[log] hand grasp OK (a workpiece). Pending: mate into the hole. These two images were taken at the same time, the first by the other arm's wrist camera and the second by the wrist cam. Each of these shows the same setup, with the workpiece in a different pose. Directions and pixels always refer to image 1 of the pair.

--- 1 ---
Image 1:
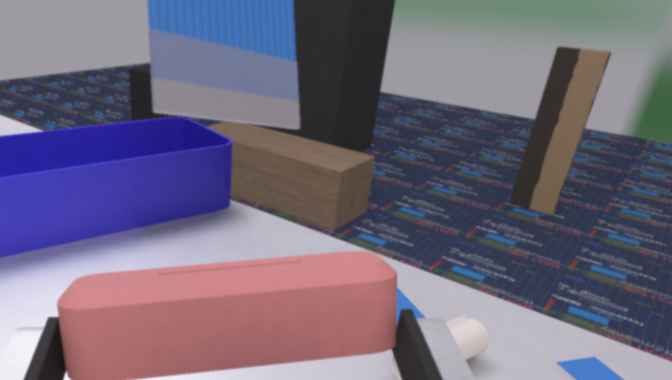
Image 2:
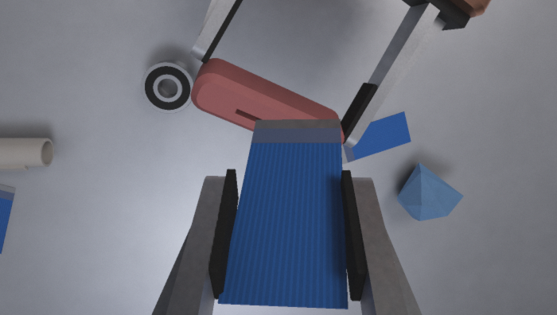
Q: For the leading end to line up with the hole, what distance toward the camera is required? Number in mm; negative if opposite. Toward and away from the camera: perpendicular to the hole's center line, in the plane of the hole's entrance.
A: -19.7

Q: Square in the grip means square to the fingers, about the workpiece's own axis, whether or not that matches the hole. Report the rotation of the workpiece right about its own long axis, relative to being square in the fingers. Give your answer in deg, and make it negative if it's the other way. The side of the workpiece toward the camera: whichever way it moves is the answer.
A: 5
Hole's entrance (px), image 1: (230, 266)

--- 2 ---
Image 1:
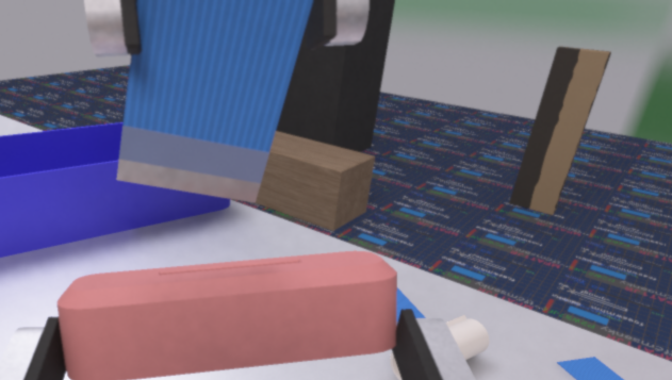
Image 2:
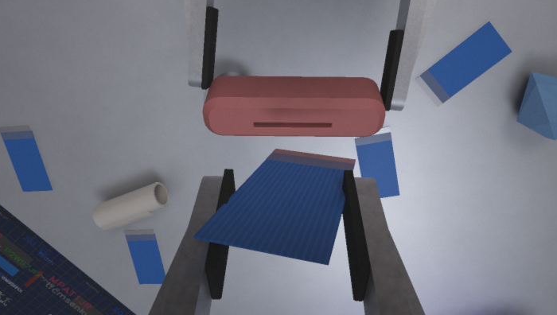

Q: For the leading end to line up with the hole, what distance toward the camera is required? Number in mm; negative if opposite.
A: -0.4

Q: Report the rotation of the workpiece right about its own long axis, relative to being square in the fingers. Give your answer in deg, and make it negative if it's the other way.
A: -3
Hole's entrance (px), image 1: (230, 266)
